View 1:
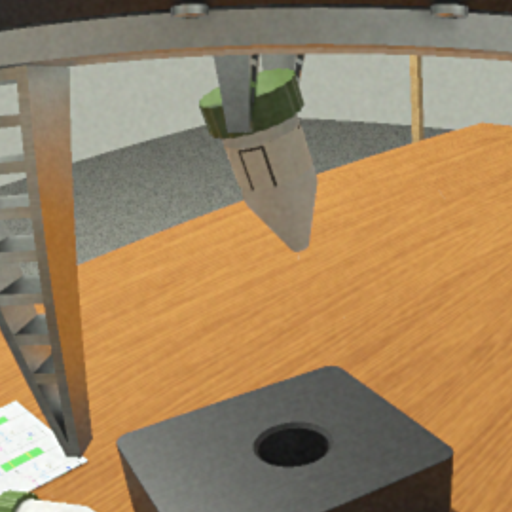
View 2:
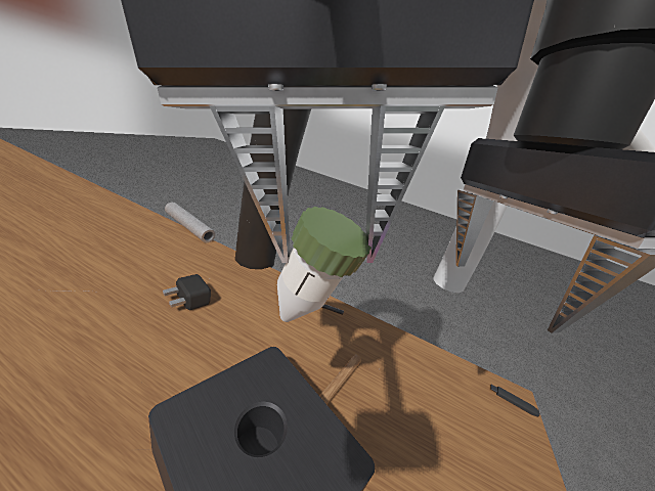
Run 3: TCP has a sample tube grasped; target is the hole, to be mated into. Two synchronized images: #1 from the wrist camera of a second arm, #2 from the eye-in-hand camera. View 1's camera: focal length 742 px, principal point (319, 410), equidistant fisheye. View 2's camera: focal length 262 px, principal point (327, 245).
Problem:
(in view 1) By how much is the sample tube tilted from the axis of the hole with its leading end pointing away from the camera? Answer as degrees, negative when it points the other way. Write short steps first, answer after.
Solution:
If it were straight, the sample tube would be seen about 71° from end-on
It's seen about 63° from end-on
Its back end leans 71 - 63 = 8° towards the camera, so its leading end points away from the camera
=> +8
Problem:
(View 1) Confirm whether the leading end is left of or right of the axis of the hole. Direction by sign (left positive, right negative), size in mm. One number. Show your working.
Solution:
Leading end at (300, 247), hole at (293, 443)
Gap along the axis ≈ 89.0 mm
Pushed straight in, it lands at (316, 446)
Its miss has a component of 22.9 px right
Scale that way ≈ 2.33 px/mm
Offset = 22.9 / 2.33 = 9.8 mm
=> -9.8
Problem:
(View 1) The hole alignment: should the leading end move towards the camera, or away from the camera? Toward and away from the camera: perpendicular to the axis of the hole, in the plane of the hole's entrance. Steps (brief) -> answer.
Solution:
View 1: leading end at (300, 247), hole at (293, 443)
View 2: leading end at (285, 316), hole at (261, 427)
Let g be the gap along the axis, d the offset away from view 1's camera, and s the offset to the right in view 1
s ≈ 9.8 mm
In view 1 it looks 72.1 mm out along the axis: 0.83 g + 0.55 d - 0.01 s = 72.1
In view 2 it looks 0.2 mm across the axis (right is positive): -0.95 d - 0.31 s = 0.2
Solving: g = 89.2 mm, d = -3.4 mm
=> Away
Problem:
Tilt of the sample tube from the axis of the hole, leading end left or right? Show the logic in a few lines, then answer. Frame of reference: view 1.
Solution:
Leading end at (300, 247)
50 mm back along its center line: (259, 125)
If it were straight, that would be at (289, 114)
The difference has a component of 31.1 px left
At about 2.9 px/mm, that's 31.1 / 2.9 = 10.7 mm
Its back end leans asin(10.7 / 50) = 12° that way, so its leading end points right
=> Right
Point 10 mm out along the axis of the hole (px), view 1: (291, 424)
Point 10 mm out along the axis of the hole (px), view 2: (263, 418)
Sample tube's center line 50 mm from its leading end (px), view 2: (323, 254)
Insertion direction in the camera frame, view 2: [-0.23, 0.87, 0.43]
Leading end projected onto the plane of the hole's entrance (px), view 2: (265, 411)
